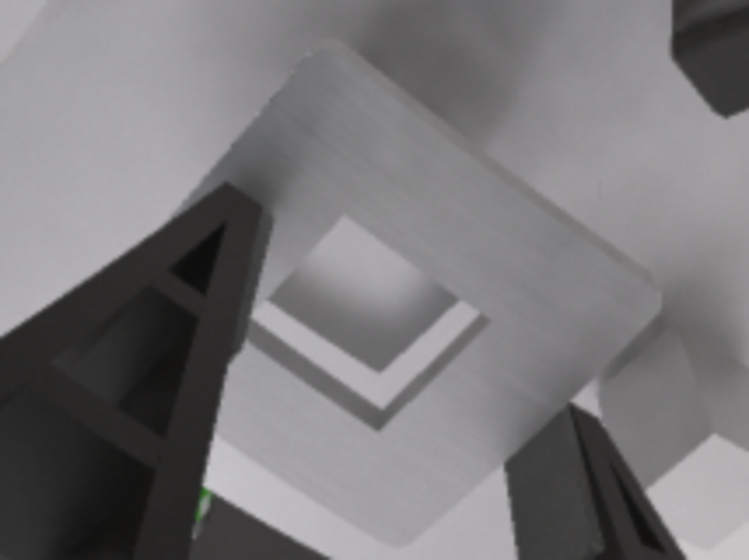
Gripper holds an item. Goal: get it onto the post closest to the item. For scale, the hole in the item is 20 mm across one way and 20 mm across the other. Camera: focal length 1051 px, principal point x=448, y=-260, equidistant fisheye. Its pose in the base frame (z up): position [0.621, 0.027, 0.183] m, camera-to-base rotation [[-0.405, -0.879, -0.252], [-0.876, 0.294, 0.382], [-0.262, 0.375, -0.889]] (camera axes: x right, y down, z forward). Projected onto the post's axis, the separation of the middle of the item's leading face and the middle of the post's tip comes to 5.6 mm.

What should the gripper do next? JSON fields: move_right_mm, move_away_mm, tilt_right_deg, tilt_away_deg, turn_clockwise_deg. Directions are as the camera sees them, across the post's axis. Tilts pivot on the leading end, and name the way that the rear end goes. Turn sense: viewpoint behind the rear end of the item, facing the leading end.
{"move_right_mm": -0.1, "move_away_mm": 1.7, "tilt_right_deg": 3, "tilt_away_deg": 6, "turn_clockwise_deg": 1}
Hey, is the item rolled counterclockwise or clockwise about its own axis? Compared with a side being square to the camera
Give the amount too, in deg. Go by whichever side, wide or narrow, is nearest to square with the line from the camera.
26 deg clockwise
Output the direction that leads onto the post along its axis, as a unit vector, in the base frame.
[-0.19, 0.37, -0.91]
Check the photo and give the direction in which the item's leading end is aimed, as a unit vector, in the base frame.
[-0.31, 0.37, -0.88]
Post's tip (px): x=366, y=294
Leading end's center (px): x=366, y=308
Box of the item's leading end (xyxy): [89, 29, 664, 528]
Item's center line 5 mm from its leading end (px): x=361, y=329
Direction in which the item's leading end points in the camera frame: [0.03, 0.05, 1.00]
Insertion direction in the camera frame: [0.00, -0.06, 1.00]
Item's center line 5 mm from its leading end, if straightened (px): x=363, y=333
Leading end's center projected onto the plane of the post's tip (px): x=369, y=283
